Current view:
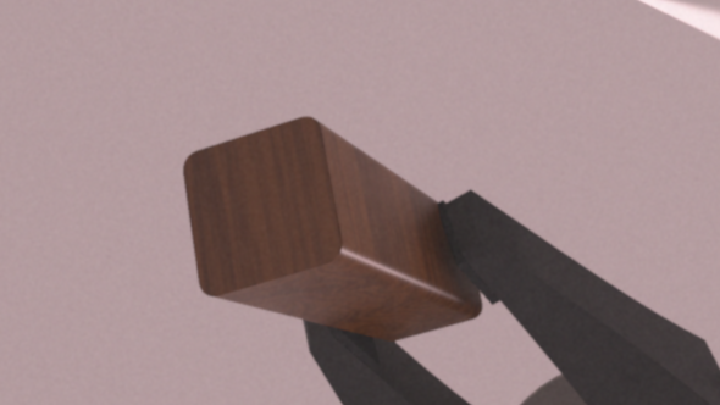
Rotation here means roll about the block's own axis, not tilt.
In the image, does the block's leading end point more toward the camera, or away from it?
Toward
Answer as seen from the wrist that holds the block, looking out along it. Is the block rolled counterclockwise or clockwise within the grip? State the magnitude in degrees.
Counterclockwise, 13°
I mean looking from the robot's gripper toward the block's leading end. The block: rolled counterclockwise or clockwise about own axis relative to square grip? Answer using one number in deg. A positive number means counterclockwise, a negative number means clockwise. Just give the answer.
+13
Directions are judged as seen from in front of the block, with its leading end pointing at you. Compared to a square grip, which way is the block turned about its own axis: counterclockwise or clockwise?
Clockwise
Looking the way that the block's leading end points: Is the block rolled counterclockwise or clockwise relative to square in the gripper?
Counterclockwise
